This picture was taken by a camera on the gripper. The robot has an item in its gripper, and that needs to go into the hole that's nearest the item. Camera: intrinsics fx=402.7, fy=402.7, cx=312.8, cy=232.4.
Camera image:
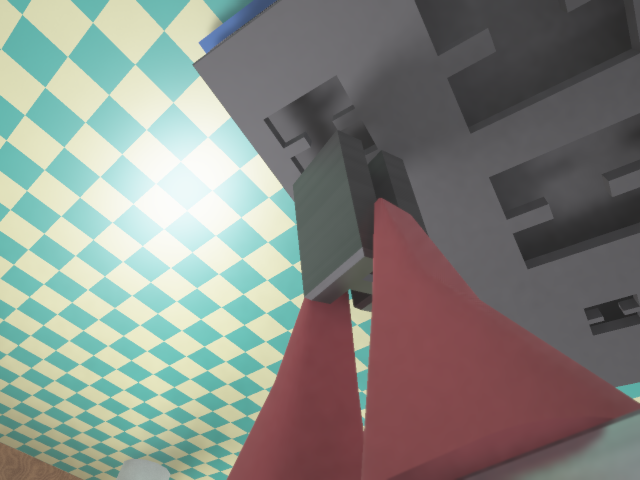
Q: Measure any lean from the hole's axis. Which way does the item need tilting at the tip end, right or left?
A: Right
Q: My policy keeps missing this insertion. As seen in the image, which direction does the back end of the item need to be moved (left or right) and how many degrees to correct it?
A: Left, 12.4 degrees
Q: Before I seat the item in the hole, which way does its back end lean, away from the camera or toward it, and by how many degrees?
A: Away from the camera, by 15.8 degrees.
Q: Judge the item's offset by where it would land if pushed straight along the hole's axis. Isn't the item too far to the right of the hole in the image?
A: Yes
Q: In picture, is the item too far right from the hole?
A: Yes
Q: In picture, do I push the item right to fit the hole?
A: No
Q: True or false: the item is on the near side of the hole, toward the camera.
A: False
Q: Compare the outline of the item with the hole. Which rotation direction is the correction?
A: Clockwise
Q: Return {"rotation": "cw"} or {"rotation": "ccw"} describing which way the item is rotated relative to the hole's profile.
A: {"rotation": "ccw"}
